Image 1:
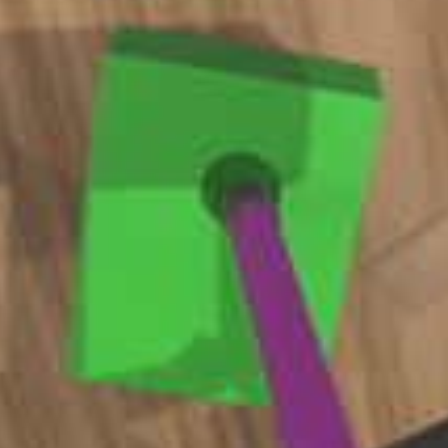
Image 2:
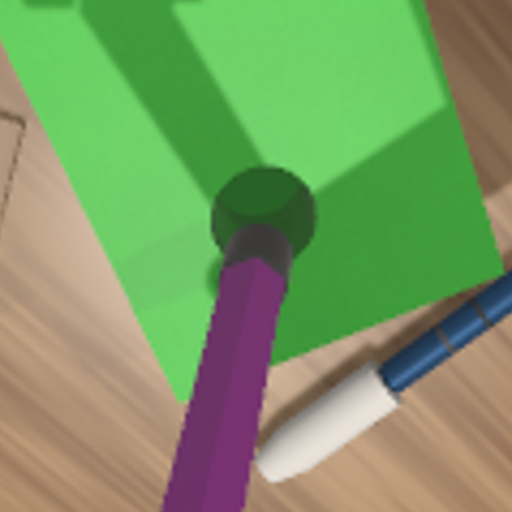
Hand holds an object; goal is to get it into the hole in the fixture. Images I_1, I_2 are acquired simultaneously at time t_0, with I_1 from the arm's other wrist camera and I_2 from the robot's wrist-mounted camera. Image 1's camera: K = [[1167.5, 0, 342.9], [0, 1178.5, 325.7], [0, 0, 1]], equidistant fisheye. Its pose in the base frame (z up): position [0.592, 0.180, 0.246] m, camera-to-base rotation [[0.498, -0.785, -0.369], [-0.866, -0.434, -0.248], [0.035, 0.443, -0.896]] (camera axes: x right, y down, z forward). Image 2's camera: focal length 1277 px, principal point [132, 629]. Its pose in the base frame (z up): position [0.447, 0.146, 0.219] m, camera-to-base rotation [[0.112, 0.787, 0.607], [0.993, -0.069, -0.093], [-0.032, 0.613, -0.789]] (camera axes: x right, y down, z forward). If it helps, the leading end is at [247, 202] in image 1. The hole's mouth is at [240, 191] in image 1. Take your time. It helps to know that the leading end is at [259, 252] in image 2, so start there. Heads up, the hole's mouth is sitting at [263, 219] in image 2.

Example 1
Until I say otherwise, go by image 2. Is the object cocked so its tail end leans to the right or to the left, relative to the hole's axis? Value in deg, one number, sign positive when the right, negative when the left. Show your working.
Leading end at [259, 252]
50 mm back along its center line: [219, 437]
If it were straight, that would be at [280, 416]
The difference has a component of 63.2 px to the left
At about 8.59 px/mm, that's 63.2 / 8.59 = 7.4 mm
Its tail end leans asin(7.4 / 50) = 9° that way, so its leading end points to the right
Answer: -9
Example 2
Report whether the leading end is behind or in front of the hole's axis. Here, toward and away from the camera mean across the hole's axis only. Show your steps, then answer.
Image 2: leading end at [259, 252], hole at [263, 219]
Image 1: leading end at [247, 202], hole at [240, 191]
Let g be the gap along the axis, d the offset away from image 2's camera, and s the offset to the right in image 2
s ≈ -1.2 mm
In image 2 it looks 4.5 mm out along the axis: 0.35 g + 0.94 d + 0.01 s = 4.5
In image 1 it looks 1.9 mm out along the axis: 0.34 g - 0.9 d - 0.26 s = 1.9
Solving: g = 8.8 mm, d = 1.5 mm
Answer: behind
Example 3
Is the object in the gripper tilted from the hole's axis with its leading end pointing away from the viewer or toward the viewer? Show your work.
If it were straight, the object would be seen about 22° from end-on
It's seen about 25° from end-on
Its tail end leans 25 - 22 = 3° away from the viewer, so its leading end points toward the viewer
Answer: toward
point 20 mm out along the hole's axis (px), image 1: [235, 228]
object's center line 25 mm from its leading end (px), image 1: [263, 256]
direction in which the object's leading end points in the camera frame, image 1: [-0.18, -0.46, 0.87]
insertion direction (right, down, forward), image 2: [0.03, -0.61, 0.79]
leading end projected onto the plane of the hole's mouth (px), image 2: [257, 231]
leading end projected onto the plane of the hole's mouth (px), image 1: [249, 186]
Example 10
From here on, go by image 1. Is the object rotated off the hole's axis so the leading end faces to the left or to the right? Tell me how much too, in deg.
9 degrees left
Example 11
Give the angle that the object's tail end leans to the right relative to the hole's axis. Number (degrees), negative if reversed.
9
